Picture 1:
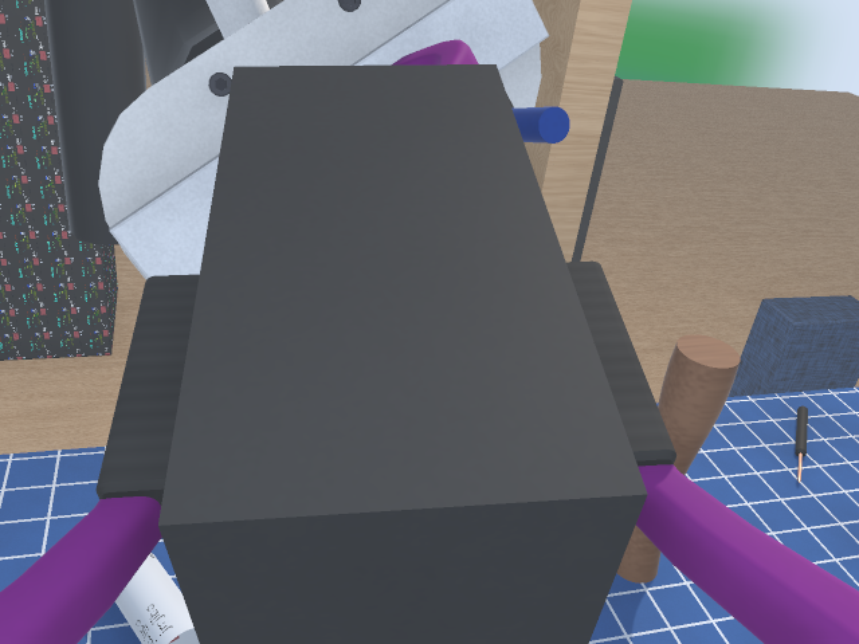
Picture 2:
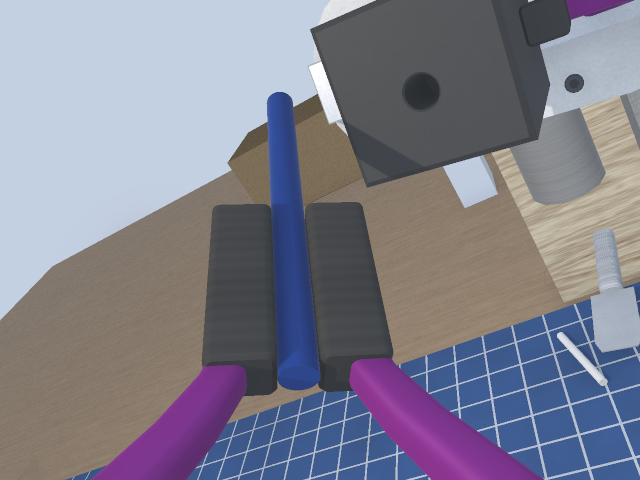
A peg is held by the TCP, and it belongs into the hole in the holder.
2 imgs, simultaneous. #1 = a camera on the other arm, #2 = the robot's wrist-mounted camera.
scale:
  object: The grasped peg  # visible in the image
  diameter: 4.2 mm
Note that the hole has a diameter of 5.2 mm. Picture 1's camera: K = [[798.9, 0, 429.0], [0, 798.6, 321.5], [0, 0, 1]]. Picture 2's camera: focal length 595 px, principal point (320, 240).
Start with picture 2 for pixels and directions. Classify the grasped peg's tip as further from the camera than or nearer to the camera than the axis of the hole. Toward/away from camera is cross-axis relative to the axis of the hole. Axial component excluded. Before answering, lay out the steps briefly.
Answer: Picture 2: tip at (279, 103), hole at (421, 92)
Picture 1: tip at (554, 125), hole at (368, 178)
Let g be the gap along the axis, d the offset away from picture 2's camera, and s the offset downward in picture 2
s ≈ -8.2 mm
In picture 2 it looks 18.8 mm out along the axis: 0.26 g + 0.95 d + 0.17 s = 18.8
In picture 1 it looks 4.6 mm out along the axis: 0.55 g - 0.14 d - 0.82 s = 4.6
Solving: g = 1.4 mm, d = 20.9 mm
Answer: further
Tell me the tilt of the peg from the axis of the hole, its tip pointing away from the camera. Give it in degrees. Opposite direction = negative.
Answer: 14
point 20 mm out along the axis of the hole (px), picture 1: (361, 95)
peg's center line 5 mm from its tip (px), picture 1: (533, 125)
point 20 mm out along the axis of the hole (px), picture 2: (384, 119)
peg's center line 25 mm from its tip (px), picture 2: (286, 204)
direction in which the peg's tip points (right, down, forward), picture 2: [-0.09, -0.68, 0.72]
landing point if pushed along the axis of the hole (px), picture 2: (283, 101)
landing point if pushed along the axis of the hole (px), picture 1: (557, 131)
